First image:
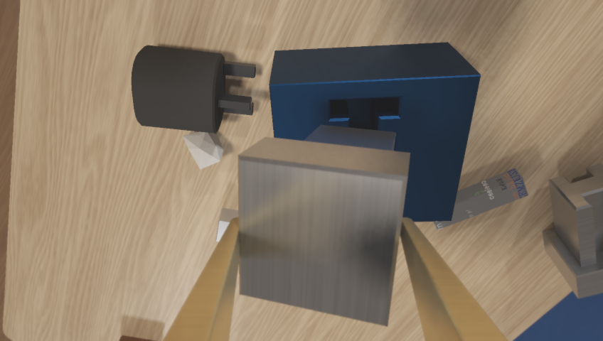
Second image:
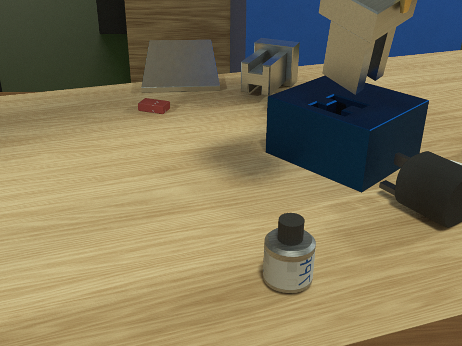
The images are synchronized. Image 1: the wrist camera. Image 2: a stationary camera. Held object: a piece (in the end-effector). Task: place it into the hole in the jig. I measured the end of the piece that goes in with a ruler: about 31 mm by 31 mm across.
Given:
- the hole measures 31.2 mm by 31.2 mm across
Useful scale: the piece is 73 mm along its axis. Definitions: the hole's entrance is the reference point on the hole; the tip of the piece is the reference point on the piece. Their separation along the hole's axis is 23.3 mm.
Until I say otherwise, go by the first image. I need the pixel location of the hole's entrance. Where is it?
(363, 130)
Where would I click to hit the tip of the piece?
(354, 163)
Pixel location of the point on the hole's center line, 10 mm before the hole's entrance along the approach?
(366, 141)
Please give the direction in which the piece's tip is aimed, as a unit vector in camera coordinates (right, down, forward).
[0.28, -0.31, 0.91]
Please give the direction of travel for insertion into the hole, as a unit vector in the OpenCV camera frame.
[0.01, -0.55, 0.83]
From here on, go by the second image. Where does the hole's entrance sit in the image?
(339, 104)
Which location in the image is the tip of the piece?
(352, 75)
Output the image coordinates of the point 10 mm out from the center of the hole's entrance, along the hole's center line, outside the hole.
(340, 92)
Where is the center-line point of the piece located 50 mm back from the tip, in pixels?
(365, 16)
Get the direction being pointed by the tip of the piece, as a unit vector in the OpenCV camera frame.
[-0.01, 0.65, 0.76]
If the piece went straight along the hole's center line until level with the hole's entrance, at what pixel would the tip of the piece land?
(349, 105)
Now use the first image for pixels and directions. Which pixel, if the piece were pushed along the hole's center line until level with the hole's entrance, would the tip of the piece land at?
(349, 136)
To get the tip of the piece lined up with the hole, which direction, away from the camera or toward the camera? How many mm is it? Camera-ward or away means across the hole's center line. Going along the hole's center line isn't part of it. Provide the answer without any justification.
toward, 1.5 mm
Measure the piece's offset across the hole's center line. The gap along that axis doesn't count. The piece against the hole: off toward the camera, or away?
away
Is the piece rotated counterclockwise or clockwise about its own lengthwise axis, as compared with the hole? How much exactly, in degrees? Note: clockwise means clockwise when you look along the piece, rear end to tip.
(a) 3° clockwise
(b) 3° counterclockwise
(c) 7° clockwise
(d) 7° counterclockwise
a
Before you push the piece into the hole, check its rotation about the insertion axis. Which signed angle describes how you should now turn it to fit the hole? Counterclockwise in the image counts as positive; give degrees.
+3°
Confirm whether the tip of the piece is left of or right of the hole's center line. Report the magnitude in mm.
left, 7.2 mm
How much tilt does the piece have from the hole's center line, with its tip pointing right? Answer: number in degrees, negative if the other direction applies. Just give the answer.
11
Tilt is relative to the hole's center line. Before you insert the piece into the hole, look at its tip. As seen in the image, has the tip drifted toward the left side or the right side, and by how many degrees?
The right side, 11 degrees
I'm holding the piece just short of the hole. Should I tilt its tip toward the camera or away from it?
Toward the camera.
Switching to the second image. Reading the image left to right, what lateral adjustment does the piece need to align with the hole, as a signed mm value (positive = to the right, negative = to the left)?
-7.2 mm
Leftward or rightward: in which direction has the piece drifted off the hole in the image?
Rightward
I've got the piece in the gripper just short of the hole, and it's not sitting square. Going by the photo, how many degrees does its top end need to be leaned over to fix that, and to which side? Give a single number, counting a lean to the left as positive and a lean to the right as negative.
4°
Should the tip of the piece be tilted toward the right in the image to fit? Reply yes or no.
yes
